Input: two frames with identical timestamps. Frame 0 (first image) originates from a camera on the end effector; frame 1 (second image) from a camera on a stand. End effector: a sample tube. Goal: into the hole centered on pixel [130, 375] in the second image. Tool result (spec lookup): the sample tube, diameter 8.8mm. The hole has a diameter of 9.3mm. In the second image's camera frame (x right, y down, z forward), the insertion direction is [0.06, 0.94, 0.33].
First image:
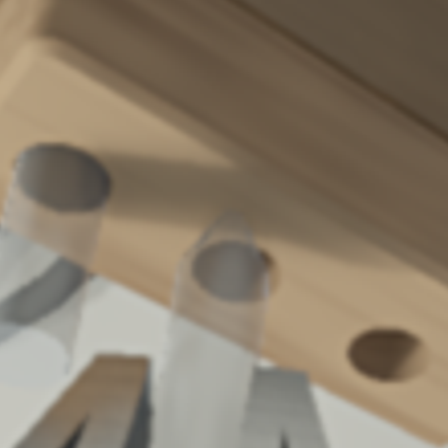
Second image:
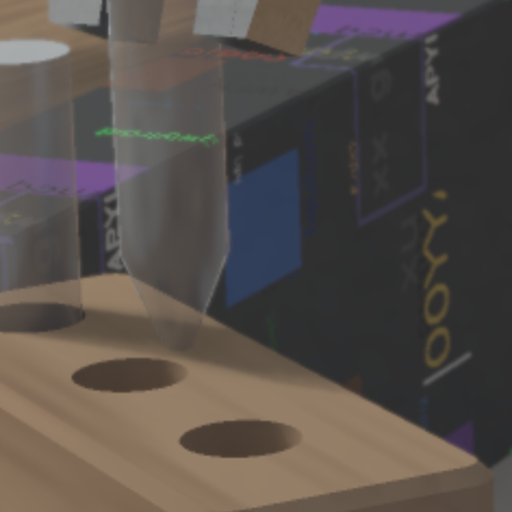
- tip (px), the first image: [232, 218]
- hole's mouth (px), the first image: [236, 273]
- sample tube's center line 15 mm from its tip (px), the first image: [215, 333]
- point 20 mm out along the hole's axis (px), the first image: [214, 426]
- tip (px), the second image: [178, 346]
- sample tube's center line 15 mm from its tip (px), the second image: [170, 165]
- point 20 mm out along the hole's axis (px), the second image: [119, 128]
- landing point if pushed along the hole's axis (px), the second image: [178, 348]
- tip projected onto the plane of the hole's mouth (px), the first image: [232, 217]
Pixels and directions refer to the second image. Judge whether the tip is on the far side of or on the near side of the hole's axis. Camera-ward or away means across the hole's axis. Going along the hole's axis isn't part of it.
far side
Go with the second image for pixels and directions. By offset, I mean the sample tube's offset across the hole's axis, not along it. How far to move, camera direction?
6.8 mm toward the camera.
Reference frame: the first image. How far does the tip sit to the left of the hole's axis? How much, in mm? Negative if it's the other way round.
1.2
